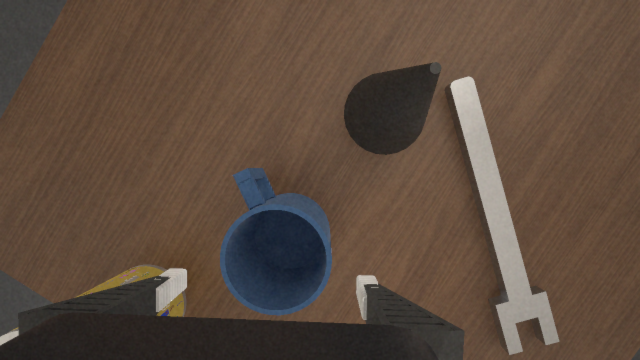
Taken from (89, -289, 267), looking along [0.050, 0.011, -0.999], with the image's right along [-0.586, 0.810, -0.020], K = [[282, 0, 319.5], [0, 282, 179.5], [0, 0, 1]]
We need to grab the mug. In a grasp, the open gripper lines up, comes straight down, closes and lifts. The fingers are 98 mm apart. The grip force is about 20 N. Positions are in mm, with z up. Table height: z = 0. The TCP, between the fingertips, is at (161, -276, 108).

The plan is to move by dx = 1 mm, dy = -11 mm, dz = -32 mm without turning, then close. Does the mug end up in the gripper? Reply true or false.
true
